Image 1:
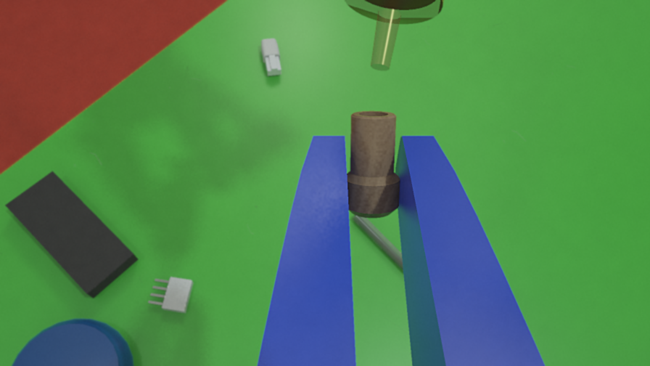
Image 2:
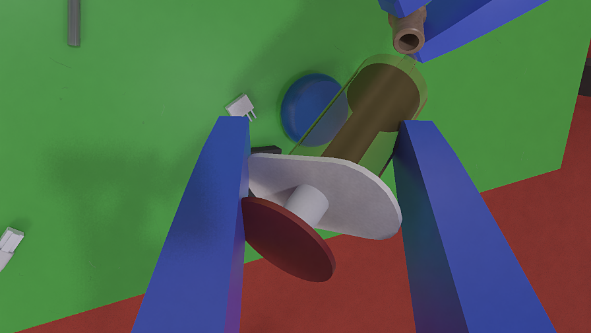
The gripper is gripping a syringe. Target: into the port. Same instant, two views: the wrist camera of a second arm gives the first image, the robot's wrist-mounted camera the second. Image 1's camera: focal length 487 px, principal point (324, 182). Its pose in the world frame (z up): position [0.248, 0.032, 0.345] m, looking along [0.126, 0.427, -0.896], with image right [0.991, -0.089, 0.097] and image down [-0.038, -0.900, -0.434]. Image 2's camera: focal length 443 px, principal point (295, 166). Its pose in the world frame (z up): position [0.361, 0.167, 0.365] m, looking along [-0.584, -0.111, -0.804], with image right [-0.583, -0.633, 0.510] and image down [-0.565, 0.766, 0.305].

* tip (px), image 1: (379, 67)
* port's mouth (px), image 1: (373, 113)
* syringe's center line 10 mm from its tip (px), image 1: (387, 25)
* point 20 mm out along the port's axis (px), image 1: (376, 23)
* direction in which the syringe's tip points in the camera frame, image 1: [-0.18, 0.98, -0.09]
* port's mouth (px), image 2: (408, 42)
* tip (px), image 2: (411, 58)
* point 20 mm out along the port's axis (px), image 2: (410, 80)
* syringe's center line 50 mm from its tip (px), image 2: (337, 162)
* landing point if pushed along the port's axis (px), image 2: (409, 39)
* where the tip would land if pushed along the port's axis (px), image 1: (378, 114)
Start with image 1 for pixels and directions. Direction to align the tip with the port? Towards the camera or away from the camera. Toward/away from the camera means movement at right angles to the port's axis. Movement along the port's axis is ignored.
away
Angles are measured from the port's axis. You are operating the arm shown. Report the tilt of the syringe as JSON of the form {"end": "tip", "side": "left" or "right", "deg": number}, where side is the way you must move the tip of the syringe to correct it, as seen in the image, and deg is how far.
{"end": "tip", "side": "right", "deg": 8}
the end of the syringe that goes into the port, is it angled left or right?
left
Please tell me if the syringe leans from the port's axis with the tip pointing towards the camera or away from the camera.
towards
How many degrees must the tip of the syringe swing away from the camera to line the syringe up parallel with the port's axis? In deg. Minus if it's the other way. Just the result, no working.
23
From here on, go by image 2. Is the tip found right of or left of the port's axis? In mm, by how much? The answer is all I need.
right, 0.4 mm
